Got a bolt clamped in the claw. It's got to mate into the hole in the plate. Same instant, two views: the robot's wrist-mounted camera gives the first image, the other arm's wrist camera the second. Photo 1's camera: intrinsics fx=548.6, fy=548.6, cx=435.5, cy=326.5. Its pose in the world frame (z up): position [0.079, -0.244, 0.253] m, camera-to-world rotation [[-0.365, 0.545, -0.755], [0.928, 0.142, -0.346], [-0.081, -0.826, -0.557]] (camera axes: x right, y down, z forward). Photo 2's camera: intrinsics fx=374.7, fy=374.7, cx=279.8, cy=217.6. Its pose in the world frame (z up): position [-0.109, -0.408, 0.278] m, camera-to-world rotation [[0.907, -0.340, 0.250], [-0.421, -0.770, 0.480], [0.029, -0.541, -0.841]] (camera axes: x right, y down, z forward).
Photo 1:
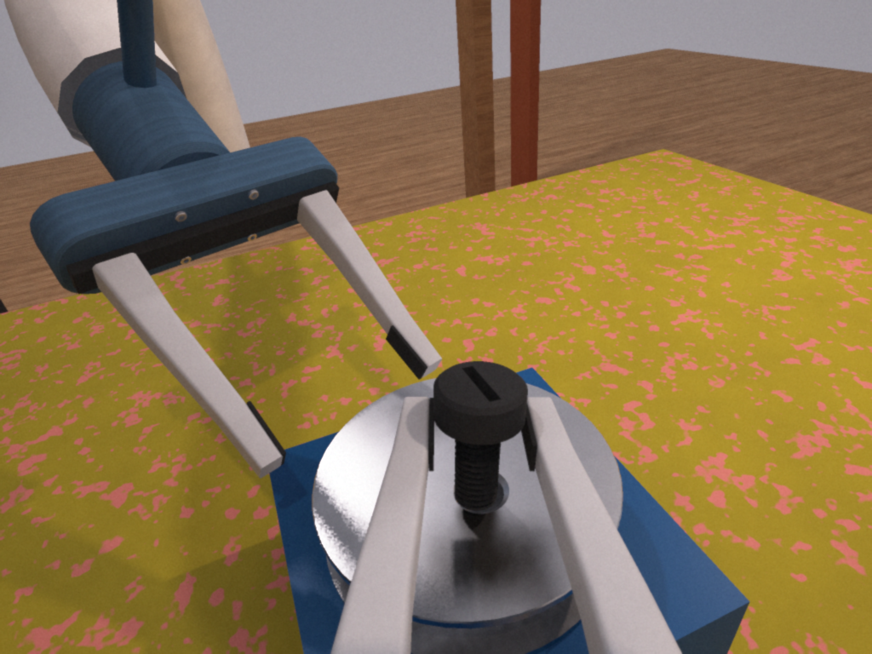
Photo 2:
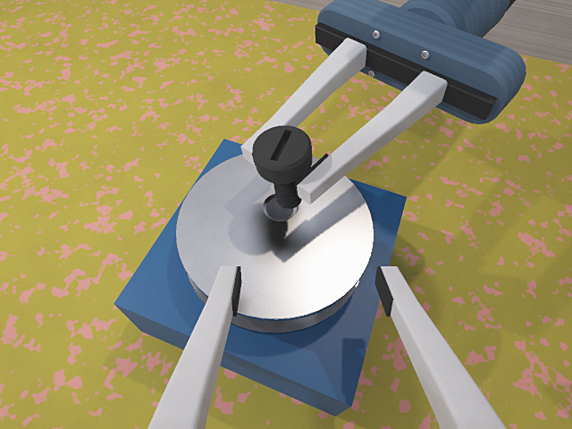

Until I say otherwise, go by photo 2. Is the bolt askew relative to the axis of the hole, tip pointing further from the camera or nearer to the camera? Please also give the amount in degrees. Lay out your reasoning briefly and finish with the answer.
If it were straight, the bolt would be seen about 36° from end-on
It's seen about 34° from end-on
Its upper end leans 36 - 34 = 2° nearer to the camera, so its tip points further from the camera
Answer: 2° further
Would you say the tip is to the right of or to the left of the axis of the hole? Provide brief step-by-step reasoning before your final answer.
Tip at (289, 198), hole at (279, 206)
Gap along the axis ≈ 4.6 mm
Pushed straight in, it lands at (289, 203)
Its miss has a component of 9.0 px to the right
Scale that way ≈ 1.6 px/mm
Offset = 9.0 / 1.6 = 5.6 mm
Answer: Right
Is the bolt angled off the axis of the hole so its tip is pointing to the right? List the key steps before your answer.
Tip at (289, 198)
30 mm back along its center line: (284, 168)
If it were straight, that would be at (292, 166)
The difference has a component of 7.3 px to the left
At about 1.83 px/mm, that's 7.3 / 1.83 = 4.0 mm
Its upper end leans asin(4.0 / 30) = 8° that way, so its tip points to the right
Answer: Yes
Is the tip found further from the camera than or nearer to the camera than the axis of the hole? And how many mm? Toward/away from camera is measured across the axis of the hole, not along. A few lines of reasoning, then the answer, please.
Photo 2: tip at (289, 198), hole at (279, 206)
Photo 1: tip at (475, 495), hole at (480, 490)
Let g be the gap along the axis, d the offset away from photo 2's camera, and s the offset to the right in photo 2
s ≈ 5.6 mm
In photo 2 it looks 5.2 mm out along the axis: 0.57 g + 0.82 d - 0.02 s = 5.2
In photo 1 it looks -1.8 mm out along the axis: 0.63 g - 0.58 d - 0.51 s = -1.8
Solving: g = 4.7 mm, d = 3.2 mm
Answer: 3.2 mm further
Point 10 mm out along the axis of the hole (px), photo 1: (480, 472)
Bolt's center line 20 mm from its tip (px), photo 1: (477, 452)
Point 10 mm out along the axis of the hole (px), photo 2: (280, 197)
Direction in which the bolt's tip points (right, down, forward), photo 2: [0.11, 0.52, 0.85]
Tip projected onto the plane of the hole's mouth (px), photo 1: (476, 503)
